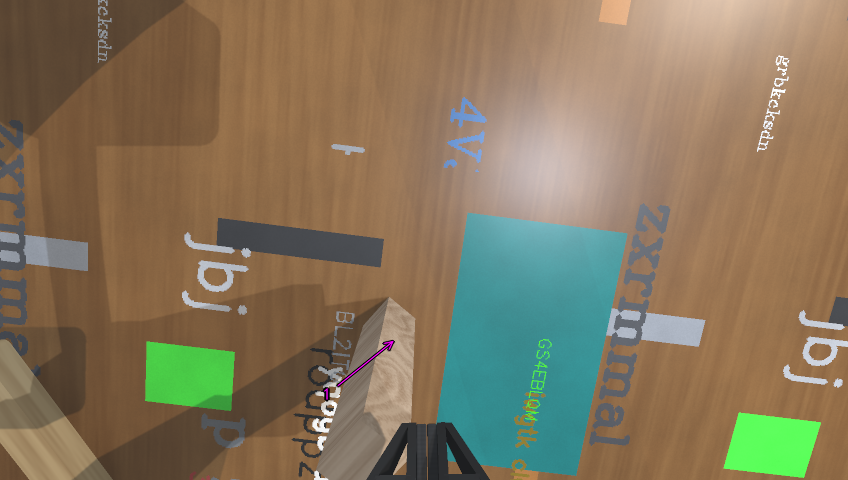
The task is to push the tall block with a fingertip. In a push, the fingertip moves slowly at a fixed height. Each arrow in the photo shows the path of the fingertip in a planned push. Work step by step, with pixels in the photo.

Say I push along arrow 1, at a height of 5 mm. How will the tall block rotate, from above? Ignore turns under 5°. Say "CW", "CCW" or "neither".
Center of mass: (379, 372)
Path: (337, 385) to (392, 341)
Looking along the push, its line passes 9 mm right of the center of mass.
Pushing on the right turns it counterclockwise.
Answer: CCW
